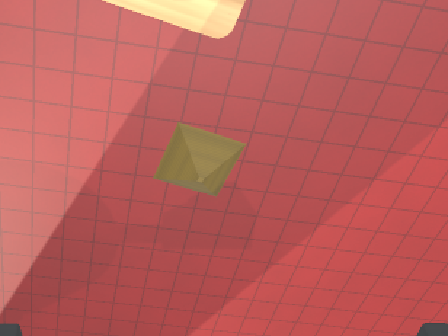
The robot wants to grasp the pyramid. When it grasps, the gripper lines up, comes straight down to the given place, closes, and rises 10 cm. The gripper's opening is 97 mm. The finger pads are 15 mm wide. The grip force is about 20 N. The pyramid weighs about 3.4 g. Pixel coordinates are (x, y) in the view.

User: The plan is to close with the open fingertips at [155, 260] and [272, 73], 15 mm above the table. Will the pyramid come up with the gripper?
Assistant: No
